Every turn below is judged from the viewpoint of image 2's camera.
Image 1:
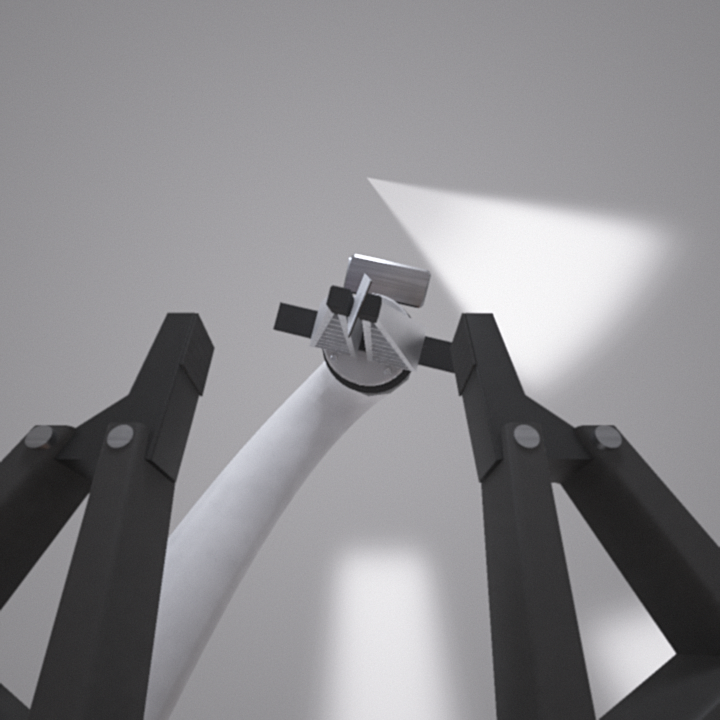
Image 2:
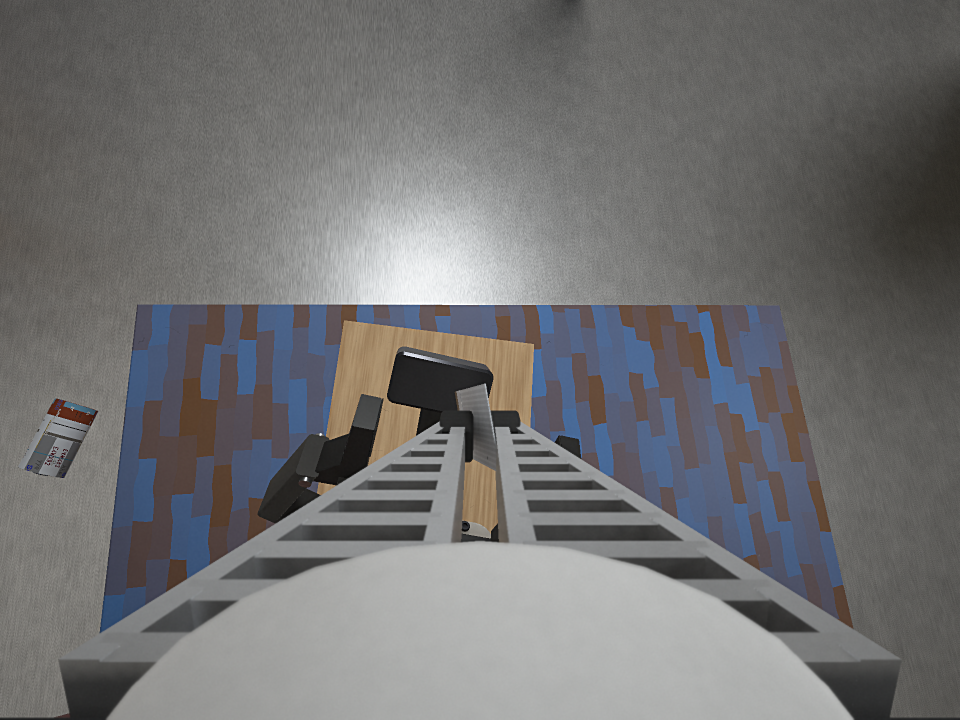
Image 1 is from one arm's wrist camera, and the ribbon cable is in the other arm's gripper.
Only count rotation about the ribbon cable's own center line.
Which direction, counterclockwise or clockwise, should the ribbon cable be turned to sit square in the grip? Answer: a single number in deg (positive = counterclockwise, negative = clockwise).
-10

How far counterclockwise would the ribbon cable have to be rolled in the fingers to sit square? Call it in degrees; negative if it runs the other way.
-10
